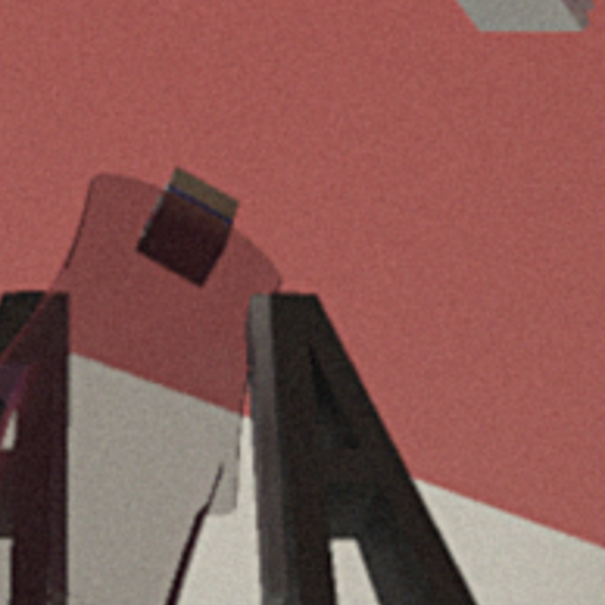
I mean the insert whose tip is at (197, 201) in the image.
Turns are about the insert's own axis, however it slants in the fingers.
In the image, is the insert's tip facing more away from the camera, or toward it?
away
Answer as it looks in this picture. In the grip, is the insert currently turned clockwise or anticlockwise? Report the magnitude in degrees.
clockwise, 27°
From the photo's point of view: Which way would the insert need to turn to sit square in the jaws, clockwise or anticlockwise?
anticlockwise
